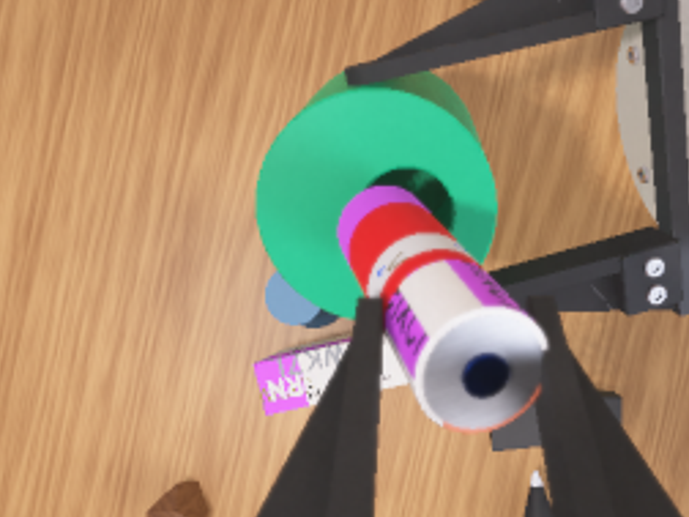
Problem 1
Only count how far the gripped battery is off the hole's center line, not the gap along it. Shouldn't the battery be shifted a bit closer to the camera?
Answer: Yes

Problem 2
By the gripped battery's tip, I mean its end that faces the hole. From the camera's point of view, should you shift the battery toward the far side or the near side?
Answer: The near side

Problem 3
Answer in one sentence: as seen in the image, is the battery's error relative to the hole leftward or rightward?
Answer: Its error is leftward.

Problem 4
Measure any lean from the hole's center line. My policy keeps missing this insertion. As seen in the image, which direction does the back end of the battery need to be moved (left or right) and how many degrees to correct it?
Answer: Left, 15 degrees

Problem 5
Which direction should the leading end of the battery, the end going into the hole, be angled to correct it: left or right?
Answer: right
